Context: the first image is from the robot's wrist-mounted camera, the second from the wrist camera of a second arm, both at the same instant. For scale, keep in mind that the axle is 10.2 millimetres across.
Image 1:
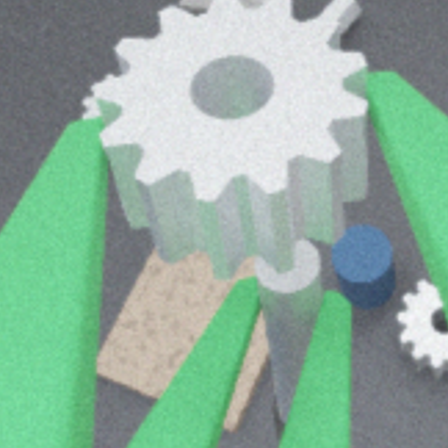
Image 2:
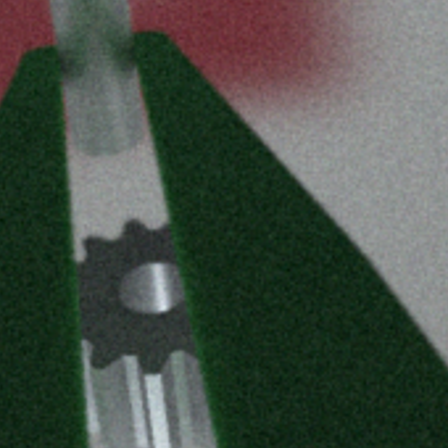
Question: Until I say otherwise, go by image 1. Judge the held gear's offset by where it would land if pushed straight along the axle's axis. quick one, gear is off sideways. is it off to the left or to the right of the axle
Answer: to the left
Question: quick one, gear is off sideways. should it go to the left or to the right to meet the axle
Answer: to the right
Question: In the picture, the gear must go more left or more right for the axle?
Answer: More right
